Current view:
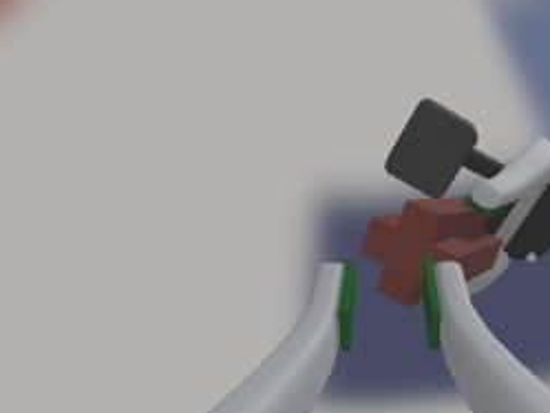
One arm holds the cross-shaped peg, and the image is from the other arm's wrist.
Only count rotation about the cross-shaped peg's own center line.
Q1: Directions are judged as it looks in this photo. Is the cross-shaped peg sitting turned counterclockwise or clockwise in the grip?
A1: Counterclockwise

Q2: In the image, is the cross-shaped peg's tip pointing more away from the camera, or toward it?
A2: Toward
